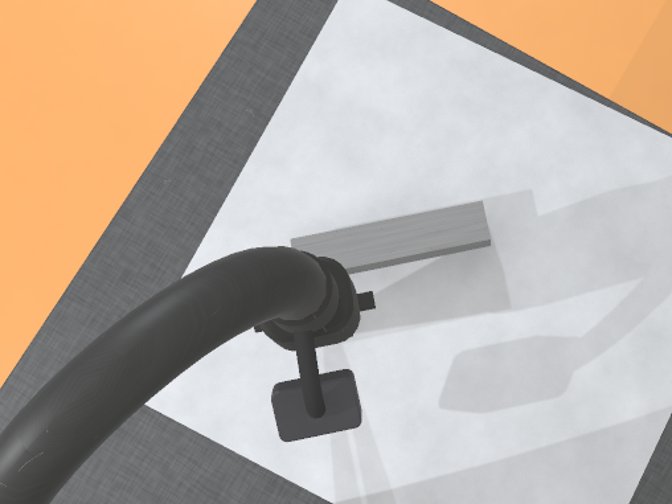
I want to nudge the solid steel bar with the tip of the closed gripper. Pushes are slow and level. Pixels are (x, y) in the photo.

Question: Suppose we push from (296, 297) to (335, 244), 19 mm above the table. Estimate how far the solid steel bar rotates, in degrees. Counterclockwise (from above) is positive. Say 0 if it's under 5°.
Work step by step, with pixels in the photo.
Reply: In the photo, it goes mostly up.
The center of mass is at (391, 242).
The push's line passes left of the center of mass.
Pushing up, left of the center of mass, turns it clockwise.
Answer: -22
